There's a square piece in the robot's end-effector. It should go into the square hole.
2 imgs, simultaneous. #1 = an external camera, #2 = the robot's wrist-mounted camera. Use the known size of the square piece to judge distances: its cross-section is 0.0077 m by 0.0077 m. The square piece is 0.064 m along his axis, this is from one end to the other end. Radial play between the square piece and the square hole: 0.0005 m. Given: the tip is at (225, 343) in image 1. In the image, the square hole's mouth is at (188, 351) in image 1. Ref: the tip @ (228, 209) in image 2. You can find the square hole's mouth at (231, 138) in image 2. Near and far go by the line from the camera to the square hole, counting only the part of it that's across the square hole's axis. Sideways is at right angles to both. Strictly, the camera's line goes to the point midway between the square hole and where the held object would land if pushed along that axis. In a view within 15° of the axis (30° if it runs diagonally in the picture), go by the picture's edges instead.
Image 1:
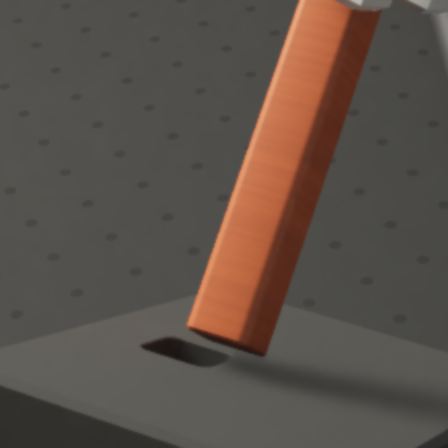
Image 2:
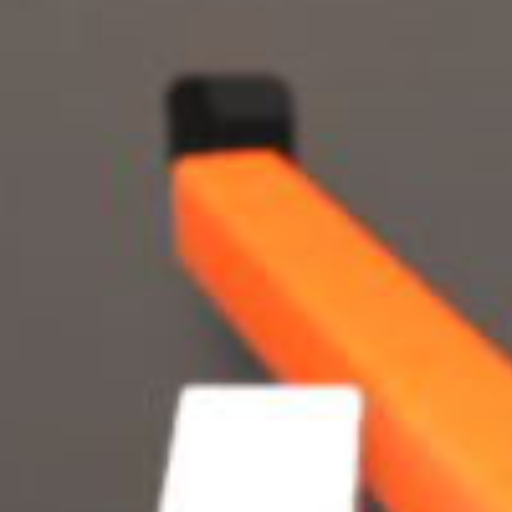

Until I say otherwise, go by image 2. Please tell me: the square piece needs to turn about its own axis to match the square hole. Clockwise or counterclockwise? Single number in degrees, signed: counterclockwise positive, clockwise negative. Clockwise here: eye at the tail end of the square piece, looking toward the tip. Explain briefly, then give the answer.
Across its tip, its midline runs from (174, 215) to (282, 204)
Matched to the square hole, that would run from (174, 215) to (282, 204)
So it's rolled about 0°
Answer: 0
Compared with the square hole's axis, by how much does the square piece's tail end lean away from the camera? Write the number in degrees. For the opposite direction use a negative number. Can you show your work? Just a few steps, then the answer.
Tip at (228, 209)
50 mm back along its center line: (482, 475)
If it were straight, that would be at (123, 500)
The difference has a component of 126.3 px towards the camera
At about 18.71 px/mm, that's 126.3 / 18.71 = 6.8 mm
Its tail end leans asin(6.8 / 50) = 8° that way, so its tip points away from the camera
Answer: -8
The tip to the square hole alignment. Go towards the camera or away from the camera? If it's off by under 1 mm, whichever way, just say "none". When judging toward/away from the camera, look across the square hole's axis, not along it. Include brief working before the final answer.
Image 2: tip at (228, 209), square hole at (231, 138)
Image 1: tip at (225, 343), square hole at (188, 351)
Let g be the gap along the axis, d the offset away from image 2's camera, and s the offset to the right in image 2
s ≈ 1.5 mm
In image 2 it looks 4.5 mm out along the axis: 0.27 g + 0.96 d - 0.02 s = 4.5
In image 1 it looks 1.7 mm out along the axis: 0.97 g - 0.19 d + 0.17 s = 1.7
Solving: g = 2.3 mm, d = 4.1 mm
Answer: towards
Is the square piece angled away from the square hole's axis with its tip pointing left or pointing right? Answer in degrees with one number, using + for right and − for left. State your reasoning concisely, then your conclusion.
Tip at (228, 209)
50 mm back along its center line: (482, 475)
If it were straight, that would be at (123, 500)
The difference has a component of 327.2 px right
At about 20.36 px/mm, that's 327.2 / 20.36 = 16.1 mm
Its tail end leans asin(16.1 / 50) = 19° that way, so its tip points left
Answer: -19
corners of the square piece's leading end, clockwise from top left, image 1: (182, 326), (245, 345), (268, 359), (207, 340)
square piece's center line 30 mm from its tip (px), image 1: (311, 91)
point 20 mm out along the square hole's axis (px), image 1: (221, 177)
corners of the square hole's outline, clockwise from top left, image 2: (165, 76), (292, 76), (296, 199), (172, 199)
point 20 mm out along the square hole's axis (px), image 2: (198, 222)
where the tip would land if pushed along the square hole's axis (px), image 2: (232, 200)
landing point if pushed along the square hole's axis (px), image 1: (222, 362)
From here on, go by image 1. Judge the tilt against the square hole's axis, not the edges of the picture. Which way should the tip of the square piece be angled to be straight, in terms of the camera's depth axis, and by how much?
Away from the camera, 19°
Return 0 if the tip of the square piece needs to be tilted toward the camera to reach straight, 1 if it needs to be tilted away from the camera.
1
